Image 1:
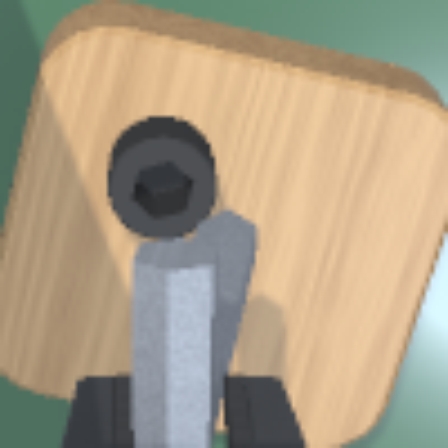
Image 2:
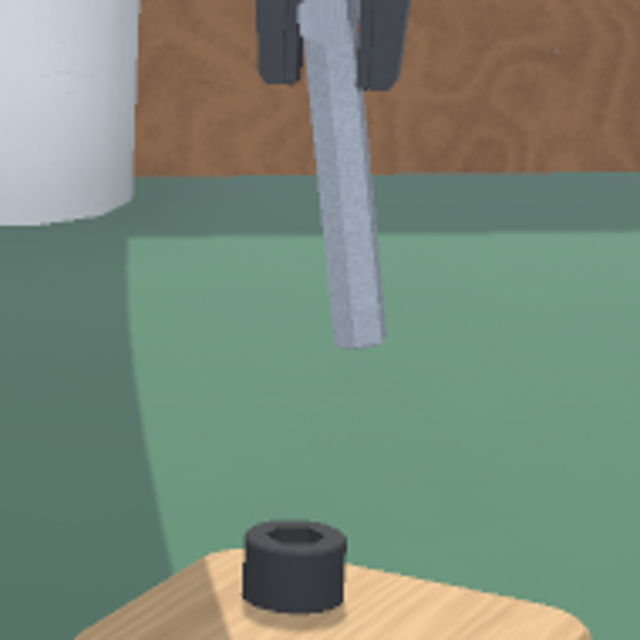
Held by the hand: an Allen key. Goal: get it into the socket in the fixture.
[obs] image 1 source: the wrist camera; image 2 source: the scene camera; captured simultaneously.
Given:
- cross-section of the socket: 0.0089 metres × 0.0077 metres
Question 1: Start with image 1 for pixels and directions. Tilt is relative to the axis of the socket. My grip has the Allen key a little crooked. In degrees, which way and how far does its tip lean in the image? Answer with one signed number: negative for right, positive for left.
-8.9°
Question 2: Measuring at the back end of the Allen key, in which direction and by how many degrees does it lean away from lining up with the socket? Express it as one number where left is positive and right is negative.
+8.9°
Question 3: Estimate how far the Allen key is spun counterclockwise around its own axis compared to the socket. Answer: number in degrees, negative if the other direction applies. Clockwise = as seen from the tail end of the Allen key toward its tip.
13.5
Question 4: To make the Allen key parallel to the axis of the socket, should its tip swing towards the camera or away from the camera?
Towards
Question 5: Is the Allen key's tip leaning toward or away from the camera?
It's leaning away from the camera.
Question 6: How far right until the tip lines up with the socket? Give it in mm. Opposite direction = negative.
-7.7
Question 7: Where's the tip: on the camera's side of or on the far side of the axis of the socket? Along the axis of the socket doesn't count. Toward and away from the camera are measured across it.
Camera's side
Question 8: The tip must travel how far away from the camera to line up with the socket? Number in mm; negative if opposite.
4.2
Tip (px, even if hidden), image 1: (227,238)
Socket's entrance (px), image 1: (162,190)
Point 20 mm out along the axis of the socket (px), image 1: (165,247)
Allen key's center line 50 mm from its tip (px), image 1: (170,436)
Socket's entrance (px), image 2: (295,535)
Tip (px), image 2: (361,344)
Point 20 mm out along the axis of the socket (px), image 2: (302,406)
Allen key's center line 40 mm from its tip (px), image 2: (334,71)
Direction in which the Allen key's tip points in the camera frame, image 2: [0.14, 0.96, 0.25]
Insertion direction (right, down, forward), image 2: [0.00, 0.94, 0.33]
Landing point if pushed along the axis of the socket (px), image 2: (350,530)
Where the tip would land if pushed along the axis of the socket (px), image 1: (216,156)
